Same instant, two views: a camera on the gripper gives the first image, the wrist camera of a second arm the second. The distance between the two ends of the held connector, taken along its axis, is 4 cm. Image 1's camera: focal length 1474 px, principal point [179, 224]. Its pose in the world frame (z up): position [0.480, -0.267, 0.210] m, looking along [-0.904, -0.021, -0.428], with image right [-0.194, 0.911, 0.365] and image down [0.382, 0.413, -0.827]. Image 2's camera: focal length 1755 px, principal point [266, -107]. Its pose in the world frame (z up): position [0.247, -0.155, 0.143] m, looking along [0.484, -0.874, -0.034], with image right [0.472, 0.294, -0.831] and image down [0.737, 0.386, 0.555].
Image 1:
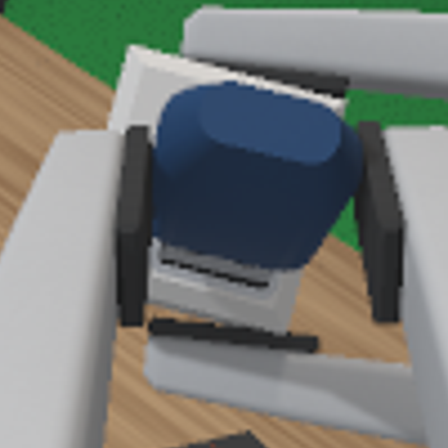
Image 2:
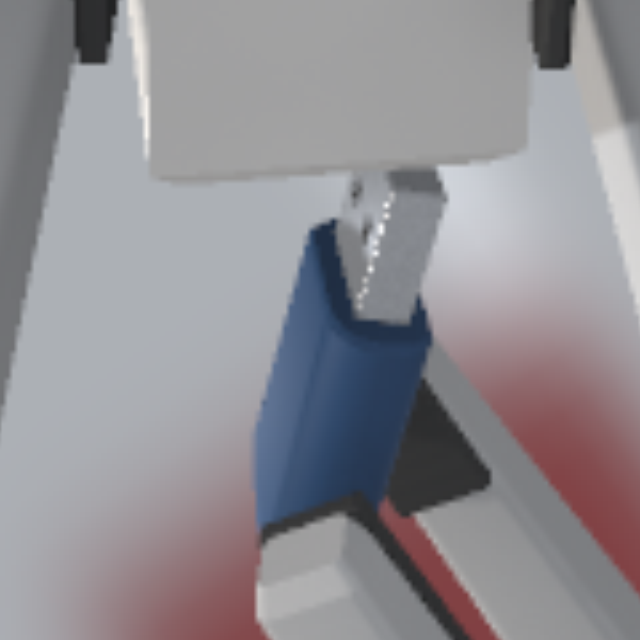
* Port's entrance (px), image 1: [217, 253]
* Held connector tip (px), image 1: [218, 252]
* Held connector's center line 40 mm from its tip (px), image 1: [270, 123]
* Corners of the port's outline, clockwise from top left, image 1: [168, 216], [278, 246], [266, 291], [156, 261]
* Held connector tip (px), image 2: [406, 152]
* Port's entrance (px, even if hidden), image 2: [408, 114]
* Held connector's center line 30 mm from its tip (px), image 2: [318, 454]
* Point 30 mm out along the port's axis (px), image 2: [397, 418]
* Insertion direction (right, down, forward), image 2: [0.00, -0.91, -0.40]
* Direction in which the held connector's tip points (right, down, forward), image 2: [0.22, -0.91, -0.35]
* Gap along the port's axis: 3.5 mm
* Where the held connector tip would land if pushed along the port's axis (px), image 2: [408, 114]
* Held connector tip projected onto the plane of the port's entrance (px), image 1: [217, 253]

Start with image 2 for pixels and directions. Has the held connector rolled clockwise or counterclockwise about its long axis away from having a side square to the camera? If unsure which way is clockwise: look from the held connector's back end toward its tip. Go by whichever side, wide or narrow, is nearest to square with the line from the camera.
Clockwise

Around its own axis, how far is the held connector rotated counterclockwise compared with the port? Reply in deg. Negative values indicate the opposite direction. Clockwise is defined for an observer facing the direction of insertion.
2

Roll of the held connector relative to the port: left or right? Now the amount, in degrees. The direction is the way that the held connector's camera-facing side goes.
Left, 2 deg

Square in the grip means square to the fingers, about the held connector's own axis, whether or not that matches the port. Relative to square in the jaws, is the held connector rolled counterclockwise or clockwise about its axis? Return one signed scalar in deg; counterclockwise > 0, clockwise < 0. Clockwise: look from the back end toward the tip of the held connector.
-13

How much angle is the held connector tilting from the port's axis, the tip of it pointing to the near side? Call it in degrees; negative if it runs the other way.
-4

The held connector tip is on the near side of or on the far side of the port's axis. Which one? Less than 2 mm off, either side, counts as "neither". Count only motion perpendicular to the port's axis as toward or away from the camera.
neither

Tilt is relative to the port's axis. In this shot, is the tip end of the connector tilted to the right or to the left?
It's tilted to the right.

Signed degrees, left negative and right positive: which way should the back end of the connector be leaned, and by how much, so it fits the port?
+13°

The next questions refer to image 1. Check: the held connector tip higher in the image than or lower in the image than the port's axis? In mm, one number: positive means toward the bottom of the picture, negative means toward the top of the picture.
0.0

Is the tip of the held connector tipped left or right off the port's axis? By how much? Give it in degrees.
Left, 4 deg
